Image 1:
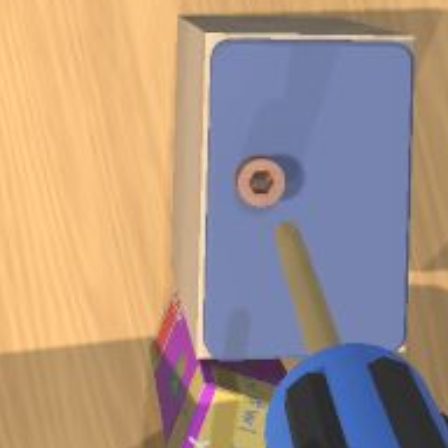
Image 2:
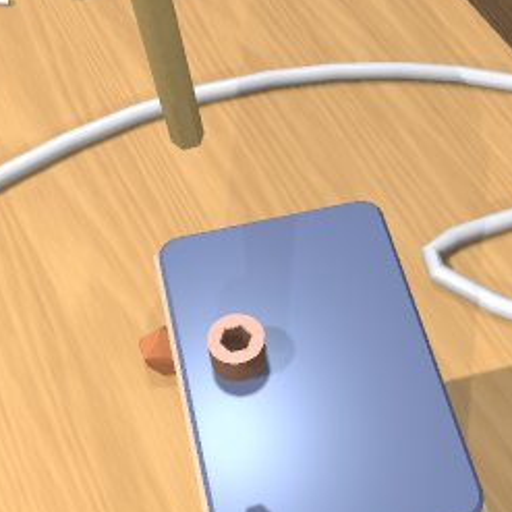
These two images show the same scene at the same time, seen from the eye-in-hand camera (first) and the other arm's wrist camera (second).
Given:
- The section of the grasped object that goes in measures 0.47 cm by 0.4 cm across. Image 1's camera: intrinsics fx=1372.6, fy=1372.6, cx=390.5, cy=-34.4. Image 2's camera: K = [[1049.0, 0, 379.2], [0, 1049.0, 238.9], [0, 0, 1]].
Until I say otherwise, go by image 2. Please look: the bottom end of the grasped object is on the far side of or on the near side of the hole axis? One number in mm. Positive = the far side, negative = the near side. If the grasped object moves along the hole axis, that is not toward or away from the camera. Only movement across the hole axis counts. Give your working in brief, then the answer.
Leading end at (188, 138), hole at (235, 338)
Gap along the axis ≈ 54.4 mm
Pushed straight in, it lands at (222, 341)
Its miss has a component of 0.5 px to the near side
Scale that way ≈ 4.78 px/mm
Offset = 0.5 / 4.78 = 0.1 mm
Answer: -0.1

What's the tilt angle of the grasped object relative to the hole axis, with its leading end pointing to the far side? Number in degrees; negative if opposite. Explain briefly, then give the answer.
If it were straight, the grasped object would be seen about 42° from end-on
It's seen about 39° from end-on
Its tail end leans 42 - 39 = 3° to the near side, so its leading end points to the far side
Answer: 3

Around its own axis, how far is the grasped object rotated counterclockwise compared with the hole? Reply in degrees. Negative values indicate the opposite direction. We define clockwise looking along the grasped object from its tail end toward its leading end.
3

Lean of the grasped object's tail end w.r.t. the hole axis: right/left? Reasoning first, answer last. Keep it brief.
Leading end at (188, 138)
20 mm back along its center line: (161, 37)
If it were straight, that would be at (169, 28)
The difference has a component of 9.2 px left
At about 8.35 px/mm, that's 9.2 / 8.35 = 1.1 mm
Its tail end leans asin(1.1 / 20) = 3° that way, so its leading end points right
Answer: left
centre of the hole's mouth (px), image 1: (261, 182)
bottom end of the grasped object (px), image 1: (286, 232)
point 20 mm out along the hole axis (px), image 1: (274, 198)
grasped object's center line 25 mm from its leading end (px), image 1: (299, 272)
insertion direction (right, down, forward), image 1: [-0.22, -0.01, 0.98]
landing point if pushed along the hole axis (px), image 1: (250, 182)
